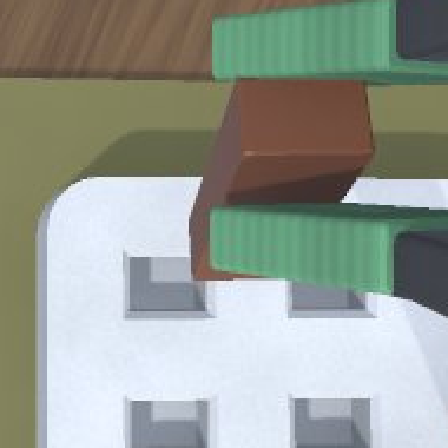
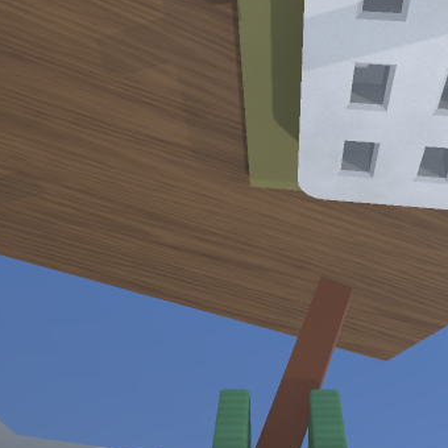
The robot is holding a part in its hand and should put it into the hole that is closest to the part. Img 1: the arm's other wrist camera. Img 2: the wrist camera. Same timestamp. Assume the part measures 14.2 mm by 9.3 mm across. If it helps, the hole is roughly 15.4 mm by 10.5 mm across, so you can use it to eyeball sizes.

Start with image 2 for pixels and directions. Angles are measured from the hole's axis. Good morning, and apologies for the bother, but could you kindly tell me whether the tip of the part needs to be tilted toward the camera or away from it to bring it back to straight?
Away

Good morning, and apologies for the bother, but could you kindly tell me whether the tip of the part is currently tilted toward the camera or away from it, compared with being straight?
Toward

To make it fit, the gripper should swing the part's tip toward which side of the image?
Left

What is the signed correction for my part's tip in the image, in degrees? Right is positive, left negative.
-16.6°

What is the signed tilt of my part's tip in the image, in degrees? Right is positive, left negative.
16.6°

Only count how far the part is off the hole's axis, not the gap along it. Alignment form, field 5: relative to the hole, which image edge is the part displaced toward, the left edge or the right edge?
Left edge

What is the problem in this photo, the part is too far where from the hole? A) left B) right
A

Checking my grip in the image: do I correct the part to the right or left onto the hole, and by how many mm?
Right, 6.1 mm
